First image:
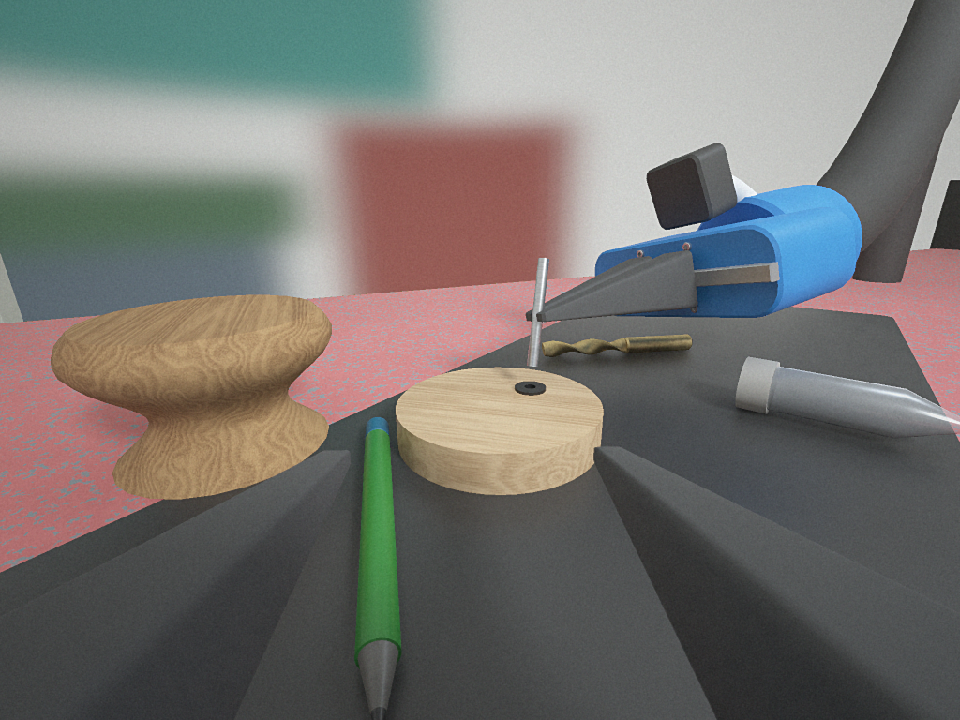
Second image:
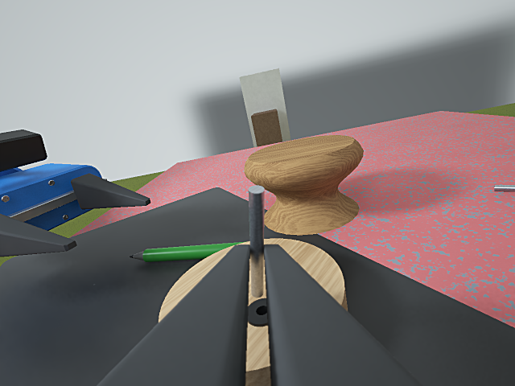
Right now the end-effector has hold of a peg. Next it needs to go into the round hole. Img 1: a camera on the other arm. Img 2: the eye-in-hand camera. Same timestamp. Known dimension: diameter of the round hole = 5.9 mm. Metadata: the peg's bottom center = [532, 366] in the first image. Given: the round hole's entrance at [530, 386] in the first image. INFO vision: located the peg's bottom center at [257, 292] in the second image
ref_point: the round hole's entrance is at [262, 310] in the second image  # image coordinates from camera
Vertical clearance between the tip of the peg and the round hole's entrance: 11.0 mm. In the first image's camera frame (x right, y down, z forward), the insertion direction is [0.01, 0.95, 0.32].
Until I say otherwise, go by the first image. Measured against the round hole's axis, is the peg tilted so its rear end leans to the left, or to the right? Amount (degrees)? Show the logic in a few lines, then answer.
Bottom at [532, 366]
50 mm back along its center line: [543, 266]
If it were straight, that would be at [534, 266]
The difference has a component of 8.5 px to the right
At about 2.08 px/mm, that's 8.5 / 2.08 = 4.1 mm
Its rear end leans asin(4.1 / 50) = 5° that way, so its bottom points to the left
Final answer: 5 deg right

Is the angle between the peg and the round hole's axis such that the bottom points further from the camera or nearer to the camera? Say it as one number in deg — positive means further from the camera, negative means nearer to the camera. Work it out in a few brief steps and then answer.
If it were straight, the peg would be seen about 71° from end-on
It's seen about 87° from end-on
Its rear end leans 87 - 71 = 16° further from the camera, so its bottom points nearer to the camera
Final answer: -16
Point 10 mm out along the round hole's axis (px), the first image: [530, 368]
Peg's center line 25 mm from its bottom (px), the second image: [257, 251]
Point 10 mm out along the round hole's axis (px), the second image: [257, 293]
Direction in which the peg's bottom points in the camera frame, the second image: [0.00, 0.86, 0.52]
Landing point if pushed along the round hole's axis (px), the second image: [262, 311]
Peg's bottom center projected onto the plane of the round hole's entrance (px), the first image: [531, 386]

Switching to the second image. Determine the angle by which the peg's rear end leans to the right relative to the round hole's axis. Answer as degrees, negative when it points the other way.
+9

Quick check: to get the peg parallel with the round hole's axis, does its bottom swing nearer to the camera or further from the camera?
Nearer
